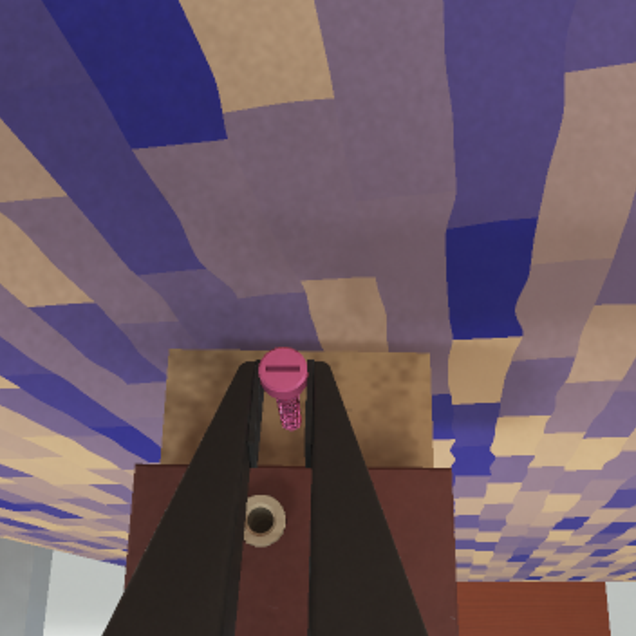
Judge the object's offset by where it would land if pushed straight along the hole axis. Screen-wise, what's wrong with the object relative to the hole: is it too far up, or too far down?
It's too far up on the screen.
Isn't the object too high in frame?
Yes
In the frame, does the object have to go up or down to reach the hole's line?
It has to go down in the frame.
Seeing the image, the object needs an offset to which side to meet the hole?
The left
